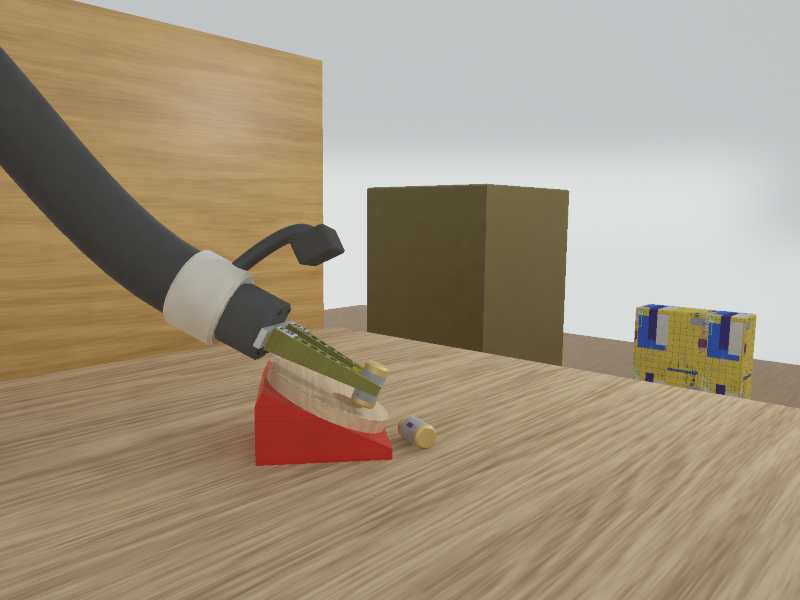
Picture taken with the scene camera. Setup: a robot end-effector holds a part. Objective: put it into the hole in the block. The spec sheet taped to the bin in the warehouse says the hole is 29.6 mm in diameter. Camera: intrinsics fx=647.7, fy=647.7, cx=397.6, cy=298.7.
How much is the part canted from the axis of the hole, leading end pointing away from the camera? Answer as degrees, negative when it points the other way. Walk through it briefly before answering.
If it were straight, the part would be seen about 77° from end-on
It's seen about 78° from end-on
Its tail end leans 78 - 77 = 1° further from the camera, so its leading end points nearer to the camera
Final answer: -1
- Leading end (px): (361, 404)
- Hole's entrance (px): (347, 400)
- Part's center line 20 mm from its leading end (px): (370, 382)
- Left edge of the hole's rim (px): (332, 393)
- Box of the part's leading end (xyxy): [352, 399, 371, 408]
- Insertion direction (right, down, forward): [-0.44, 0.90, 0.05]
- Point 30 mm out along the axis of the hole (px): (361, 370)
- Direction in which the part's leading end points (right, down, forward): [-0.39, 0.92, 0.03]
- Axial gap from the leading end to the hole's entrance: 7.0 mm
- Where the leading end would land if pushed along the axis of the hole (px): (358, 411)
